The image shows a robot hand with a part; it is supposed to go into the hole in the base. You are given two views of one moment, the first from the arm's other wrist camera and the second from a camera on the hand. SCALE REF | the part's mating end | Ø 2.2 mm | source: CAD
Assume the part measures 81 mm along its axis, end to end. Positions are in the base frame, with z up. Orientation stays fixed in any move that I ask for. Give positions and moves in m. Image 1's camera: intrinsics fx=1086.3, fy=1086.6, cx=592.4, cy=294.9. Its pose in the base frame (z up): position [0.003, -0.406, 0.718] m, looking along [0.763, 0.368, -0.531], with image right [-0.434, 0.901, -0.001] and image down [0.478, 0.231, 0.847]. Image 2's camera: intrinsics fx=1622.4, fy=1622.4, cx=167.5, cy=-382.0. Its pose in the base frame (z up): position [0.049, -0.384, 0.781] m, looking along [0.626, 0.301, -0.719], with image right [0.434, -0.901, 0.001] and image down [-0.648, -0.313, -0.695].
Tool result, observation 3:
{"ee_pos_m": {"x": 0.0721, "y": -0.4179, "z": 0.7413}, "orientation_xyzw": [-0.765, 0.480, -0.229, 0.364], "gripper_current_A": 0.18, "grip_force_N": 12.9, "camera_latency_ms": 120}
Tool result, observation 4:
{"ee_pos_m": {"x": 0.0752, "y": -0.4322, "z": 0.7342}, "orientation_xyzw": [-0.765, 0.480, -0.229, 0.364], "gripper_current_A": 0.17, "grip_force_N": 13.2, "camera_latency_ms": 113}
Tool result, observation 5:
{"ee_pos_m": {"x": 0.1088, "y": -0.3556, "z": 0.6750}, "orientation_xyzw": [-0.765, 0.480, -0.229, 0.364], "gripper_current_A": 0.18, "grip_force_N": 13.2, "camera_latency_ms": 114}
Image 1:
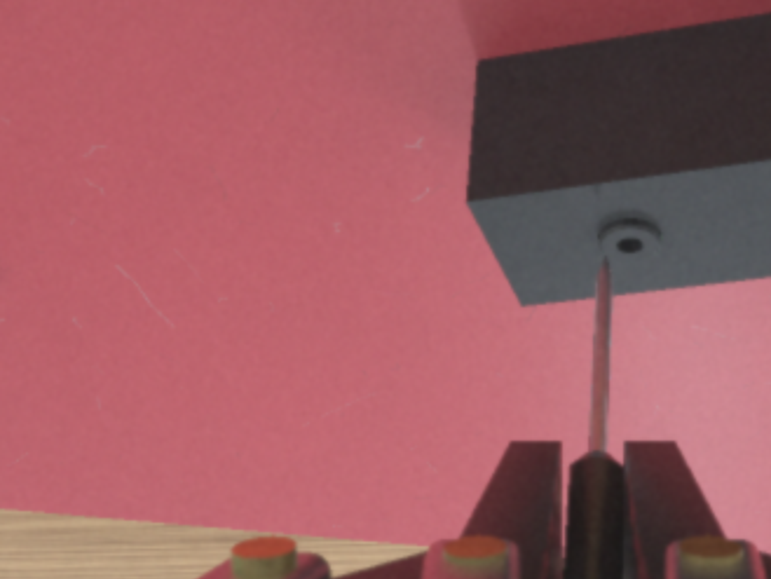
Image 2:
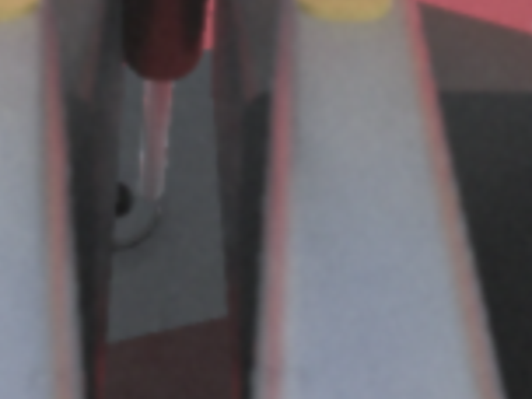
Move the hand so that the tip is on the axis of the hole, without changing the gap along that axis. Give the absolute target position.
{"x": 0.1087, "y": -0.3521, "z": 0.6750}
